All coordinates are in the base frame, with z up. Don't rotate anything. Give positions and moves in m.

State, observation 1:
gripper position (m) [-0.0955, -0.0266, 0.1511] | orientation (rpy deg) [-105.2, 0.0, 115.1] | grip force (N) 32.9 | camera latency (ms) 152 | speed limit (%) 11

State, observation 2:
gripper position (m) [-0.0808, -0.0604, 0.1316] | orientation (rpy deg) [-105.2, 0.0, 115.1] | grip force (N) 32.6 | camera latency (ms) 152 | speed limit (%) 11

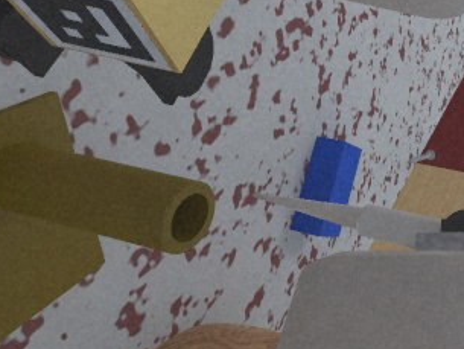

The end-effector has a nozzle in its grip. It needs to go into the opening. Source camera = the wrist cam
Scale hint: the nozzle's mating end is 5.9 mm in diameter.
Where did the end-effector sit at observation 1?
[-0.0955, -0.0266, 0.1511]

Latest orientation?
[-105.2, 0.0, 115.1]

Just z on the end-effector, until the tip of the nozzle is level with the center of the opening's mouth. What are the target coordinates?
[-0.0808, -0.0604, 0.1202]

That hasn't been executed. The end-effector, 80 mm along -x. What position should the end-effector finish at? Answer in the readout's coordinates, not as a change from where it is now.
[-0.1608, -0.0604, 0.1316]
